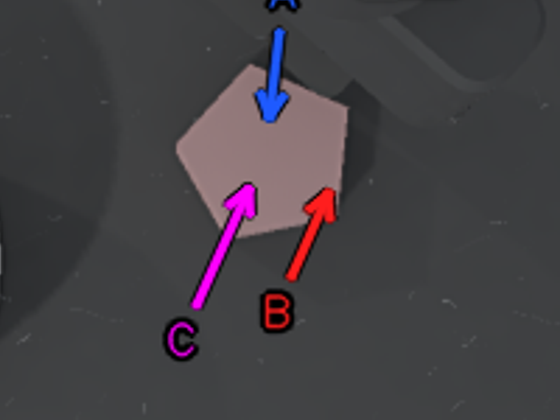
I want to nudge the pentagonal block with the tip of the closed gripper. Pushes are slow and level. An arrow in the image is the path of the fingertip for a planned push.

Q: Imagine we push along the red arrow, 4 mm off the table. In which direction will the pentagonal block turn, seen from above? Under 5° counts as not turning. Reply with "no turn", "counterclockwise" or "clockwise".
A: counterclockwise
